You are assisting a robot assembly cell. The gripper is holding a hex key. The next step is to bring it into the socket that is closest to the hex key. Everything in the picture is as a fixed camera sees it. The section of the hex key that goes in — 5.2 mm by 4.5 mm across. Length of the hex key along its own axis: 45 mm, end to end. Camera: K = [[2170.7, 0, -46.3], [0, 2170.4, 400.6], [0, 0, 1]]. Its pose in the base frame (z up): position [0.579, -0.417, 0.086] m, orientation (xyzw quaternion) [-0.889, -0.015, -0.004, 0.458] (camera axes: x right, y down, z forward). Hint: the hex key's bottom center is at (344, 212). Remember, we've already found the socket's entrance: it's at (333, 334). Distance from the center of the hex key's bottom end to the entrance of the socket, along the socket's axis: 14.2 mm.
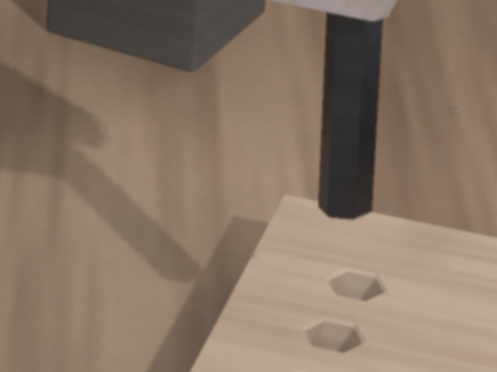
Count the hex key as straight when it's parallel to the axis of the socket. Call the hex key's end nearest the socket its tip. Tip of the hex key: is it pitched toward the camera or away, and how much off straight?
Toward, 9°

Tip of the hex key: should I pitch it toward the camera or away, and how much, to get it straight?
Away, 9°

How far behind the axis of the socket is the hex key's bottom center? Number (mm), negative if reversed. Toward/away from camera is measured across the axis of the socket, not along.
-0.3

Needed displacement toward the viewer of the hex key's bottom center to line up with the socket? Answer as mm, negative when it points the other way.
-0.3

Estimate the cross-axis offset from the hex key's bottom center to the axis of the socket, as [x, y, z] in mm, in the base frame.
[0.7, 0.2, 0.0]

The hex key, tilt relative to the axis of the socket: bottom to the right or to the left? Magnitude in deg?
Right, 5 degrees

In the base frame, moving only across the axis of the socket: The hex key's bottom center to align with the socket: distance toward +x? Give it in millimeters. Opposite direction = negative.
0.7

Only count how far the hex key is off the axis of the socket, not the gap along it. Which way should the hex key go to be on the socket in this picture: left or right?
right

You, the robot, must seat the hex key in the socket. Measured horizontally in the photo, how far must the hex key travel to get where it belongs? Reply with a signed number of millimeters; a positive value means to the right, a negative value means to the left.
+0.6 mm

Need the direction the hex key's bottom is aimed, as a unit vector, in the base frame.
[0.05, -0.17, -0.98]

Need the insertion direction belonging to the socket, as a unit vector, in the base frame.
[0.00, 0.00, -1.00]

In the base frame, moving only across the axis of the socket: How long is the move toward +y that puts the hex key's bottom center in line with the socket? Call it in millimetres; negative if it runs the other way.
0.2

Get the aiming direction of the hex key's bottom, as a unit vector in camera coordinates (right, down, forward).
[0.03, 0.90, 0.43]
